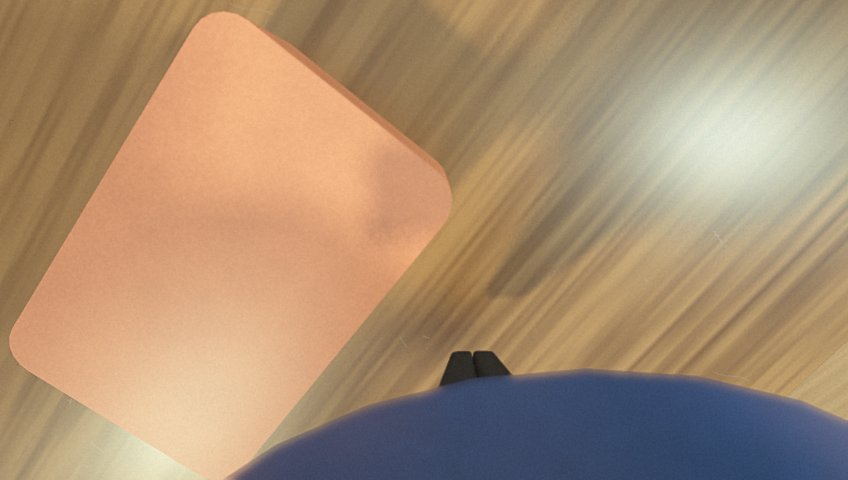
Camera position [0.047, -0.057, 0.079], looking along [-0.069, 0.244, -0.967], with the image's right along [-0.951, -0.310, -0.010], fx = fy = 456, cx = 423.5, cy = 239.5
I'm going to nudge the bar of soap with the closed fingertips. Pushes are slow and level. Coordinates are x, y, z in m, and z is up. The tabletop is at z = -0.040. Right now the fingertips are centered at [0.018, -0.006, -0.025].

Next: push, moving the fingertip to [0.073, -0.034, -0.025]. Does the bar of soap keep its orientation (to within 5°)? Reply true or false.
false
